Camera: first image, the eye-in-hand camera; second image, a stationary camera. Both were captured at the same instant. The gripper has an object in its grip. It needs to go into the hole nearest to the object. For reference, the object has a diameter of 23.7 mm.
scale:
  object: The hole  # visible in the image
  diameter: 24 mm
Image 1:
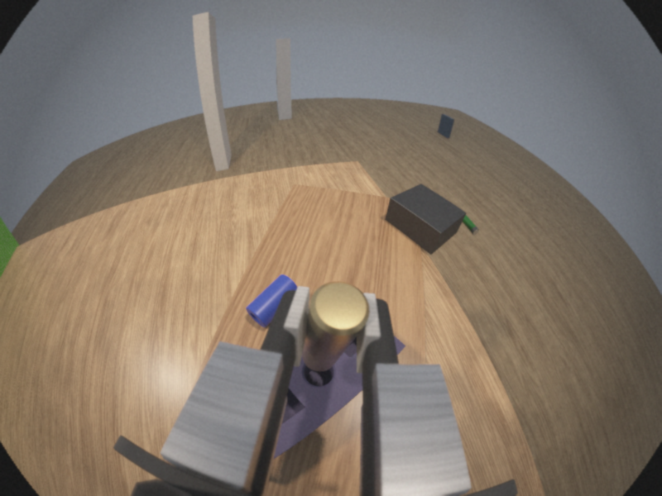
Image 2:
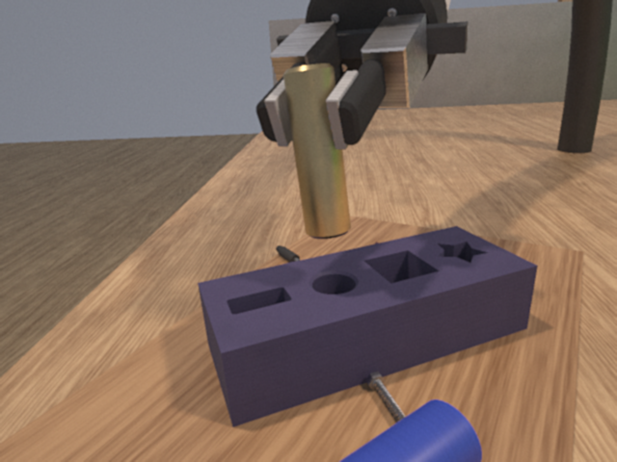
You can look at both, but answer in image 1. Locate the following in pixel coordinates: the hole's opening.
(318, 371)
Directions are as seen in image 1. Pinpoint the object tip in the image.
(319, 355)
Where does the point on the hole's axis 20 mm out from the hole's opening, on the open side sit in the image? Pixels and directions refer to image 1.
(318, 365)
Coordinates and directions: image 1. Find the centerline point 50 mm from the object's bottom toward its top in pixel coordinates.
(329, 331)
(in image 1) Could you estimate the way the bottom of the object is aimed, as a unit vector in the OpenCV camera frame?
[-0.15, 0.63, 0.76]
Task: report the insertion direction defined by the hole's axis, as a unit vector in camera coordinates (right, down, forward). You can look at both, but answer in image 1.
[-0.04, 0.69, 0.72]
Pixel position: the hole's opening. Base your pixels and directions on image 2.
(333, 281)
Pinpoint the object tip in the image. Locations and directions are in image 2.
(328, 232)
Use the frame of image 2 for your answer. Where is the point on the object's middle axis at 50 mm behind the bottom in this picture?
(316, 134)
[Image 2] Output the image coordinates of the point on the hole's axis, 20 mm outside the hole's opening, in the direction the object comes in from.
(332, 248)
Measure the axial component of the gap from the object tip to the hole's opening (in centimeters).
3.1 cm
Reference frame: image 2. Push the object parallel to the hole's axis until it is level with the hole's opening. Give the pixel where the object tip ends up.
(330, 285)
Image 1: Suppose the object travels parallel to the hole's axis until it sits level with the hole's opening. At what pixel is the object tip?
(319, 366)
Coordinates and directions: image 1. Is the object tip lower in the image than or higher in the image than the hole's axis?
higher
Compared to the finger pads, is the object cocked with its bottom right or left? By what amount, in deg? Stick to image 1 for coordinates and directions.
left, 6.6°
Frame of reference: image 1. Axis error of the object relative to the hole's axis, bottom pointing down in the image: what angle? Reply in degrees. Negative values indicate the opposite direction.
-3.7
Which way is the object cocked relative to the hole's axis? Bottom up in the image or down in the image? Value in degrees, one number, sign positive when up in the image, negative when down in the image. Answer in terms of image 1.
3.7
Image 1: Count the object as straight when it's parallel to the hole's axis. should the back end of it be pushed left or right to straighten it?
left
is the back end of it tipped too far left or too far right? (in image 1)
right
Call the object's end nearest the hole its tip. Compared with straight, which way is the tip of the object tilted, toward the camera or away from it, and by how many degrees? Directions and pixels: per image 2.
Toward the camera, 5.5°
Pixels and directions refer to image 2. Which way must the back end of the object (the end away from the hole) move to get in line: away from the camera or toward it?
Toward it
